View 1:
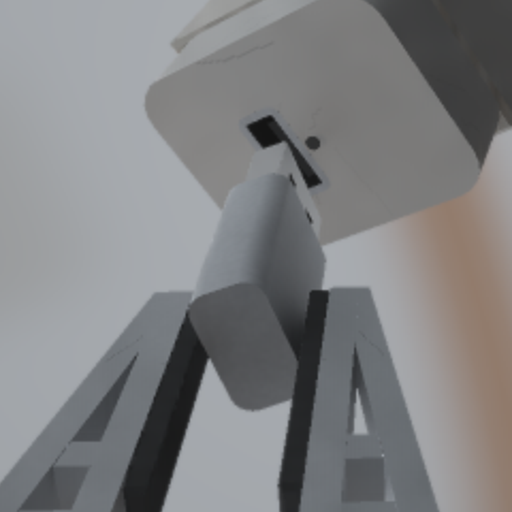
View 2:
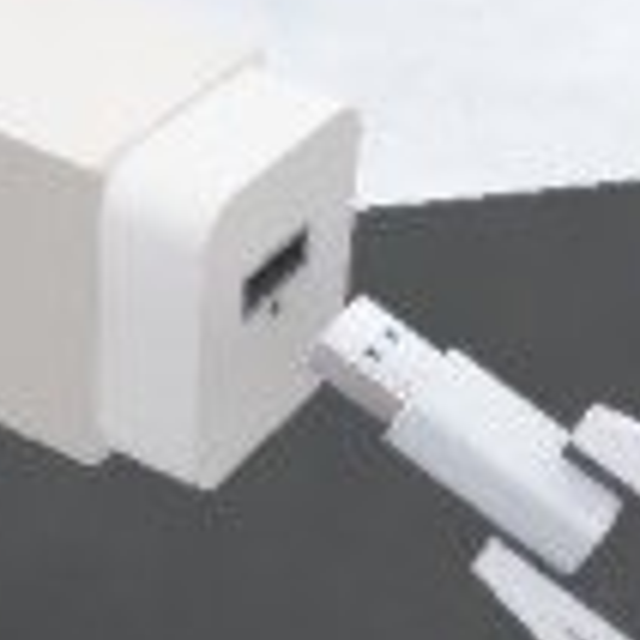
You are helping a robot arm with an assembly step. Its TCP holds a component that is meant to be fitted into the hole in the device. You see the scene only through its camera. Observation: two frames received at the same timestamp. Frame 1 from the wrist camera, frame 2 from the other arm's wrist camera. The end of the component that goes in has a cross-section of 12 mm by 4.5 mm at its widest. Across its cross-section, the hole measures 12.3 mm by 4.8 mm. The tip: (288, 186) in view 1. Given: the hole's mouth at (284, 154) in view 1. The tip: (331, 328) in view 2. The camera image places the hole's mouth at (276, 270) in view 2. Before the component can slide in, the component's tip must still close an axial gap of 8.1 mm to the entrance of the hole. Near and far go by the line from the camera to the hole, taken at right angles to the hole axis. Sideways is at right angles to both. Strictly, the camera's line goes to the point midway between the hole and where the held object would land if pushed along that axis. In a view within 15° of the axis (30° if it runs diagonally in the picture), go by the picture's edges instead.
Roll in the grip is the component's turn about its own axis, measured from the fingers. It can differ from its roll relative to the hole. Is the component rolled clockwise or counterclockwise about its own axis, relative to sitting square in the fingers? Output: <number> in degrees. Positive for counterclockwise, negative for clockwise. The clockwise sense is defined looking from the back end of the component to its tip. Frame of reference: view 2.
19
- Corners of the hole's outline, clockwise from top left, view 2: (247, 278), (306, 227), (304, 261), (245, 313)
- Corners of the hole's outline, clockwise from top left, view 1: (245, 125), (271, 113), (323, 182), (297, 193)

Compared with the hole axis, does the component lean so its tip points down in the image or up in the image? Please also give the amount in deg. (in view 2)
Up, 14°
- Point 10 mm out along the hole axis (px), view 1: (256, 199)
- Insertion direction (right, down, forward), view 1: [0.26, -0.54, 0.80]

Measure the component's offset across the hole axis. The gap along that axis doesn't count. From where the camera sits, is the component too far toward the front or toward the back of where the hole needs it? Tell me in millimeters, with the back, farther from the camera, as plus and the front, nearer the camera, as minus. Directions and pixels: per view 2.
+2 mm
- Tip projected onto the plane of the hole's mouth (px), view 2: (270, 301)

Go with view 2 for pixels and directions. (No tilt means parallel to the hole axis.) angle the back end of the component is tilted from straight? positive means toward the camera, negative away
-16°

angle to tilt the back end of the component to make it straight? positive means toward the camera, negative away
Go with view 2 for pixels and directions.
+16°

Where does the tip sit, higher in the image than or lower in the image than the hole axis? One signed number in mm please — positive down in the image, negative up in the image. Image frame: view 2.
4

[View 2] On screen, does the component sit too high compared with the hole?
No

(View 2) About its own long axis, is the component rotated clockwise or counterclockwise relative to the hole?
Clockwise

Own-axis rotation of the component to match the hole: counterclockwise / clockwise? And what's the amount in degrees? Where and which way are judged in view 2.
Counterclockwise, 11°
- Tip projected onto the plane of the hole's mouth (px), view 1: (310, 150)
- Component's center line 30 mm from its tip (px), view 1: (257, 308)

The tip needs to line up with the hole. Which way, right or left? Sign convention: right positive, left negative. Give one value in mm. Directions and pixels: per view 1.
-3

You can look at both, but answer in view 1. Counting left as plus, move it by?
3 mm
